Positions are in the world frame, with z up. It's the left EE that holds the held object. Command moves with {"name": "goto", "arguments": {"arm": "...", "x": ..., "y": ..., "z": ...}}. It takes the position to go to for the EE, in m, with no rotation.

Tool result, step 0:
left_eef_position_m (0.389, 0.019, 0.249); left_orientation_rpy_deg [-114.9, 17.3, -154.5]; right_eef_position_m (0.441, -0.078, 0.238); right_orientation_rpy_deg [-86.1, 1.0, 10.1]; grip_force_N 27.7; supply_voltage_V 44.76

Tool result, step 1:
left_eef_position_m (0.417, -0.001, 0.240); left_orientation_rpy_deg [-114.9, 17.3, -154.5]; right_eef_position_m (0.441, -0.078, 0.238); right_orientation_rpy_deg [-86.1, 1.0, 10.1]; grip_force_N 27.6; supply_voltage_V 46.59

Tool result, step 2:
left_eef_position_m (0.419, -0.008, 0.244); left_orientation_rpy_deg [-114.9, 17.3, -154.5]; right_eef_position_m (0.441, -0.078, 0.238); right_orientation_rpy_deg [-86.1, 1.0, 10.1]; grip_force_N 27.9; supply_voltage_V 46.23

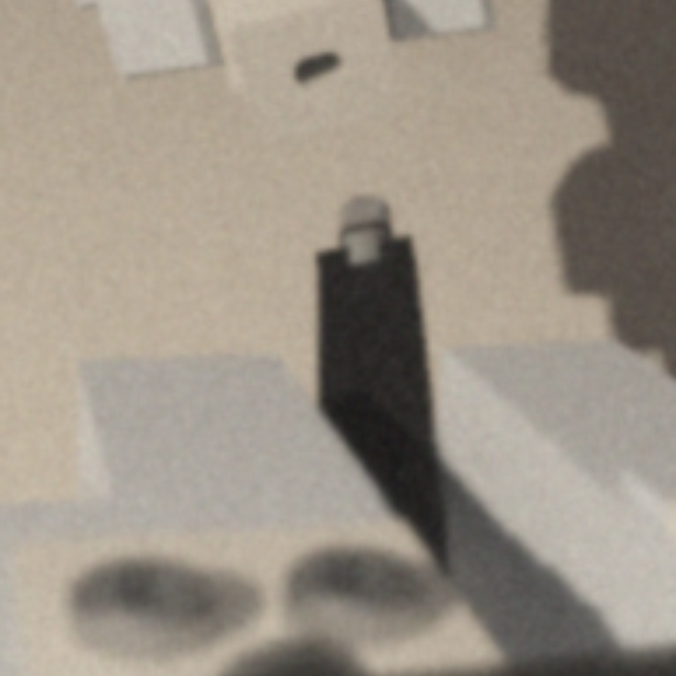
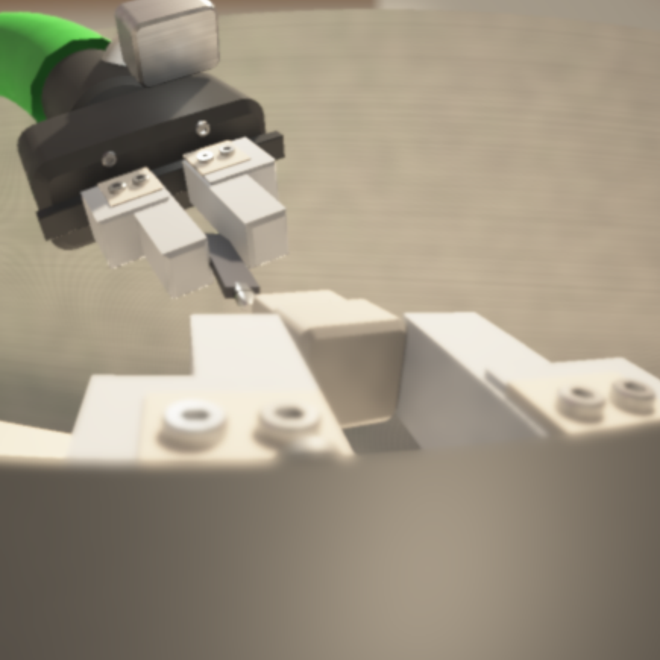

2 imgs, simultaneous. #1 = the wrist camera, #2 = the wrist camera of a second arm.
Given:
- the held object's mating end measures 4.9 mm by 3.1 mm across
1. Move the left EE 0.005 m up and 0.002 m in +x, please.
{"name": "goto", "arguments": {"arm": "left", "x": 0.421, "y": -0.008, "z": 0.249}}
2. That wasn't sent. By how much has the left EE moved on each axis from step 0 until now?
(0.030, -0.027, -0.005)
